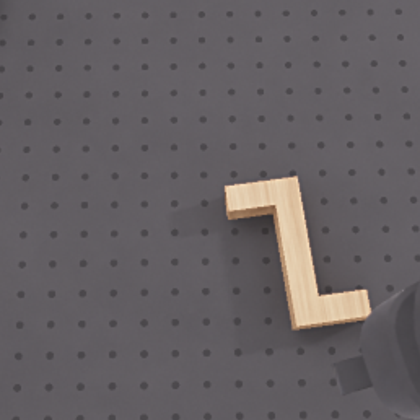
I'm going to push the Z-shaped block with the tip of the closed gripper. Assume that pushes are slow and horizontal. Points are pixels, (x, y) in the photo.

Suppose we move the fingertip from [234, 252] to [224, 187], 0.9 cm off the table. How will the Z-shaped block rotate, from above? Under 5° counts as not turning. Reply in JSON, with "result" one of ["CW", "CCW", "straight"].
{"result": "CW"}
